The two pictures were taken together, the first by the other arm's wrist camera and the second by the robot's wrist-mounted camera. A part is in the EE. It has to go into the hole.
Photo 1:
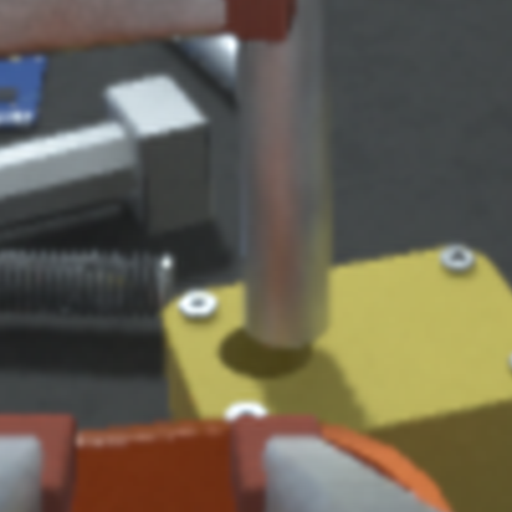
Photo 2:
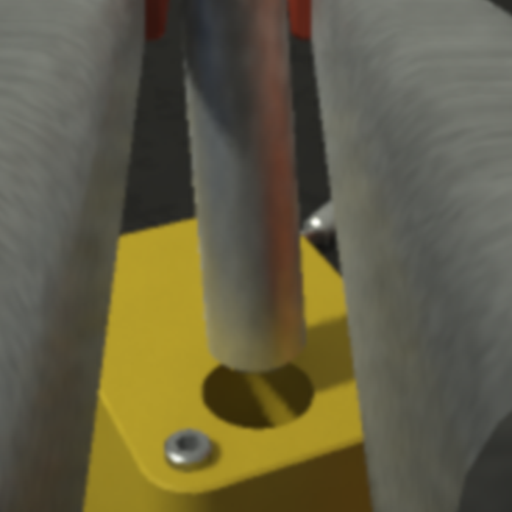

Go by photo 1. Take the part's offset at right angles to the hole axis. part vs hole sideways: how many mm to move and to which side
3.1 mm, left
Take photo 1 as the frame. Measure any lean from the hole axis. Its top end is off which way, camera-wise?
Away from the camera.
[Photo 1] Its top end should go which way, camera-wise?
Toward the camera.
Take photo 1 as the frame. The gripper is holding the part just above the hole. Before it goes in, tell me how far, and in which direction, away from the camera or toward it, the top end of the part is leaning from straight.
3.8 degrees, away from the camera
